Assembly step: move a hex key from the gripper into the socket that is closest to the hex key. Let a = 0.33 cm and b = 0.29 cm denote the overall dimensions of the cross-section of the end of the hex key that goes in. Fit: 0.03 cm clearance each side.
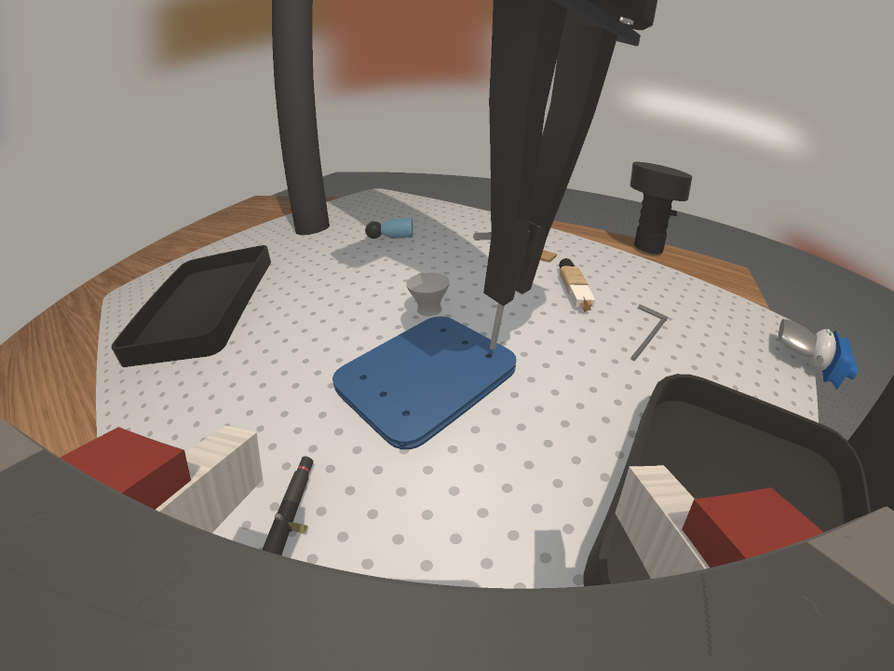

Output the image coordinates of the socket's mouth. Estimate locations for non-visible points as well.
(488, 356)

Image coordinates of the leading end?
(492, 348)

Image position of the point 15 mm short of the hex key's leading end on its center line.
(497, 322)

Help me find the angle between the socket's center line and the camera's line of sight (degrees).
51.0

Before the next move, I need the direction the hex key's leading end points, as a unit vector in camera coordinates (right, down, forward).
[-0.11, 0.85, 0.51]

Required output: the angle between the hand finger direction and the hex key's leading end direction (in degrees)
12.1

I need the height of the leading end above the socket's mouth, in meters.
0.0042

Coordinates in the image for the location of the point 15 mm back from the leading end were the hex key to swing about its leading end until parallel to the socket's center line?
(493, 323)

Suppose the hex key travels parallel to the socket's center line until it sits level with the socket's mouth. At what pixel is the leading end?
(492, 355)

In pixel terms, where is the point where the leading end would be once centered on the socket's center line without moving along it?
(488, 349)

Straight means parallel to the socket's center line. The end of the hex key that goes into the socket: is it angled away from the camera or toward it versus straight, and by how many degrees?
Toward the camera, 5.8°

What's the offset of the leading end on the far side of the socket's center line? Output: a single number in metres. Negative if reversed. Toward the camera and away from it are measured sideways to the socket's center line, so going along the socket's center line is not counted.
+0.0010

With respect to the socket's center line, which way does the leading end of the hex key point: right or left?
left

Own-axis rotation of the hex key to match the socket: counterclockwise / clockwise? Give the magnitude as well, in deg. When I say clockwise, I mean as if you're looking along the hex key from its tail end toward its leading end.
Unclear from this view: probably between 14.0° clockwise and 43.0° counterclockwise. I'd look again from closer, or from another side.

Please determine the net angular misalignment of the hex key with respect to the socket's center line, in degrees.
9.2
